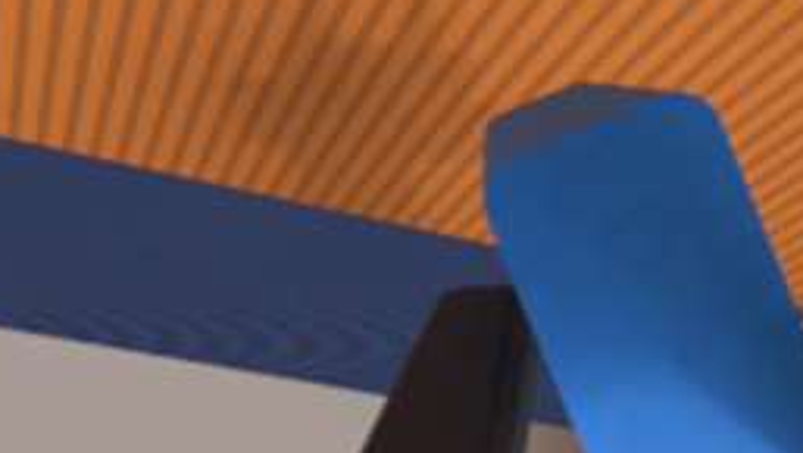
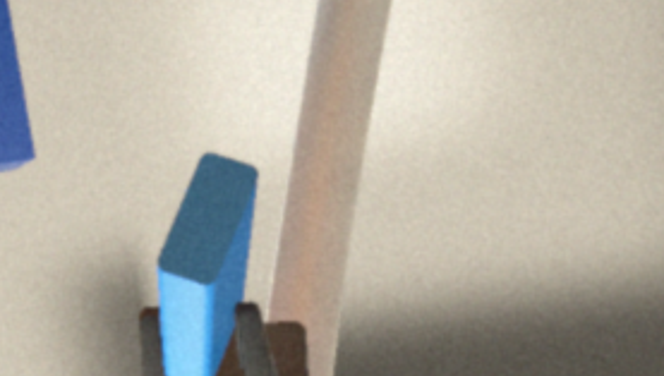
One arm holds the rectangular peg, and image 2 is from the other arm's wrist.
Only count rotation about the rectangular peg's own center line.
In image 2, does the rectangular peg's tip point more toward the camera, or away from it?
toward
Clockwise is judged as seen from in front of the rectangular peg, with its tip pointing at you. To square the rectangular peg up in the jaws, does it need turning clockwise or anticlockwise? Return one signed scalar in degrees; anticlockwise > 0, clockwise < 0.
20
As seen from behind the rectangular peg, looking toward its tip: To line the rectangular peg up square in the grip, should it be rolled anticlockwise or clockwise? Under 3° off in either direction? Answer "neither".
clockwise
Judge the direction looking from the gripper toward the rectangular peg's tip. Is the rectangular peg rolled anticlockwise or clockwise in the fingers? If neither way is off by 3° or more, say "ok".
anticlockwise
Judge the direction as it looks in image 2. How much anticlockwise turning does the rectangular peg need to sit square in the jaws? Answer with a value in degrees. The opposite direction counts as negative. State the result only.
20
